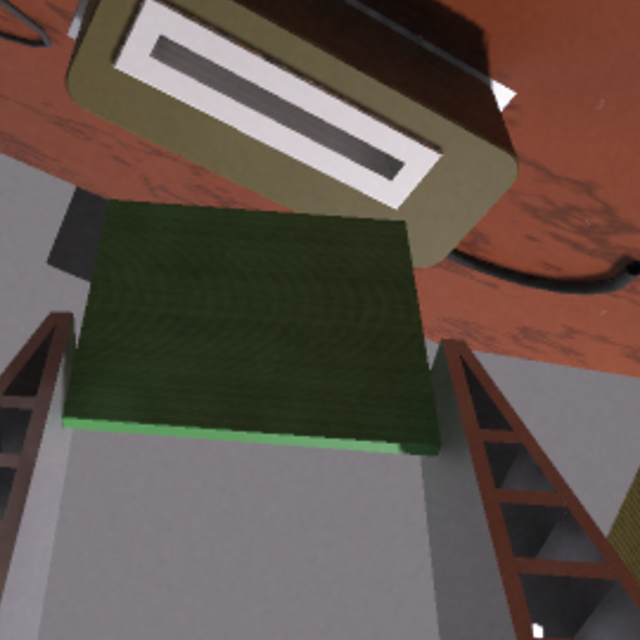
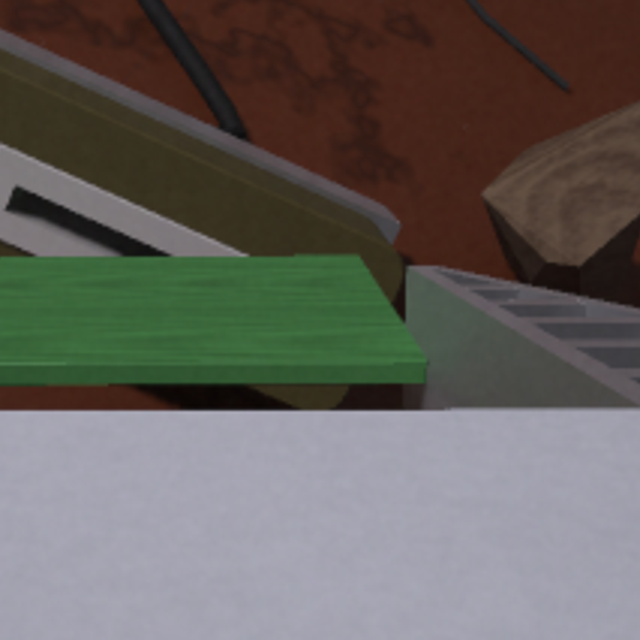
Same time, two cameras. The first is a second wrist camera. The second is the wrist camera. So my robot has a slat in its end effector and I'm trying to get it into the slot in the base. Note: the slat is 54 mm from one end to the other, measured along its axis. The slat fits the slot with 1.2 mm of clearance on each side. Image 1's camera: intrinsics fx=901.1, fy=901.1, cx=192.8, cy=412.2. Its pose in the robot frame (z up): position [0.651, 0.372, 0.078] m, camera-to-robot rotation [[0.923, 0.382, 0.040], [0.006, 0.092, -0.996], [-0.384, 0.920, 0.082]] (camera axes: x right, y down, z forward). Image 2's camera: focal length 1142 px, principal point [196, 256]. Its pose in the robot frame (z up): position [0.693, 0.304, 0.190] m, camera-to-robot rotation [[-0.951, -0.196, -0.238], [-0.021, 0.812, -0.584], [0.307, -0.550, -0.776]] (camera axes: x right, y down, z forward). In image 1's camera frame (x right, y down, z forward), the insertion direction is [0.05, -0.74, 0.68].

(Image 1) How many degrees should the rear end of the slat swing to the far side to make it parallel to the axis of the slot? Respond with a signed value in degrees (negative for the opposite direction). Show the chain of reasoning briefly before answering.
Leading end at [256, 215]
50 mm back along its center line: [251, 416]
If it were straight, that would be at [255, 416]
The difference has a component of 0.1 px to the far side
At about 4.62 px/mm, that's 0.1 / 4.62 = 0.0 mm
Its rear end leans asin(0.0 / 50) = 0° that way
Answer: 0
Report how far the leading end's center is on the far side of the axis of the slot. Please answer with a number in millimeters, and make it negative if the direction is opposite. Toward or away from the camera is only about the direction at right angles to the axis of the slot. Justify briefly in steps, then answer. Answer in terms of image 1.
Image 1: leading end at [256, 215], slot at [282, 111]
Image 2: leading end at [179, 264], slot at [158, 264]
Let g be the gap along the axis, d the offset away from image 1's camera, and s the offset to the right in image 1
s ≈ -5.3 mm
In image 1 it looks 17.7 mm out along the axis: 0.49 g + 0.87 d + 0.03 s = 17.7
In image 2 it looks -0.7 mm out along the axis: 0.22 g - 0.91 d + 0.34 s = -0.7
Solving: g = 27.0 mm, d = 5.3 mm
Answer: 5.3
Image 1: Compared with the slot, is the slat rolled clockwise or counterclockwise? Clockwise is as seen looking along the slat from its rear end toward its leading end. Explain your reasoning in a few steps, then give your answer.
Across its leading end, its midline runs from [109, 204] to [403, 226]
Matched to the slot, that would run from [122, 150] to [378, 273]
So it's rolled about 25° counterclockwise
Answer: counterclockwise
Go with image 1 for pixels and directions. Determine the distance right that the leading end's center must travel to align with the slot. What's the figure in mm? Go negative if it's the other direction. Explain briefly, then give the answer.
Leading end at [256, 215], slot at [282, 111]
Gap along the axis ≈ 27.1 mm
Pushed straight in, it lands at [256, 137]
Its miss has a component of 26.3 px left
Scale that way ≈ 4.99 px/mm
Offset = 26.3 / 4.99 = 5.3 mm
Answer: 5.3
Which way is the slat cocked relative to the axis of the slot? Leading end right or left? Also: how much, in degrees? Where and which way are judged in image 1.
1 deg right
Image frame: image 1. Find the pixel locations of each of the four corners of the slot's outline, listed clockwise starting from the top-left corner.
[160, 34], [405, 163], [391, 181], [149, 56]
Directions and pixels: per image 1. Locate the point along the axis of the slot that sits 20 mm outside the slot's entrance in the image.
[284, 167]
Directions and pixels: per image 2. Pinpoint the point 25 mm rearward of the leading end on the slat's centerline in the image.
[175, 305]
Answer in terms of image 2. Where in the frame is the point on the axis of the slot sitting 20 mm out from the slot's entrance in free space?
[151, 291]
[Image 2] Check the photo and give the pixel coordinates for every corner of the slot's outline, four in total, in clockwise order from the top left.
[15, 184], [309, 317], [297, 341], [4, 210]
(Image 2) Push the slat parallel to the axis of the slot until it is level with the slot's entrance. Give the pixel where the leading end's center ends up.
[184, 231]
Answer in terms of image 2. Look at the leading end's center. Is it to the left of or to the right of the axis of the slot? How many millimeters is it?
4.6 mm right
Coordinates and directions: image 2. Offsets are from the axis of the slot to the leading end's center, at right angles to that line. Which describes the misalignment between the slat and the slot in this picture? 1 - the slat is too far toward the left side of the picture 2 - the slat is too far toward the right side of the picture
2
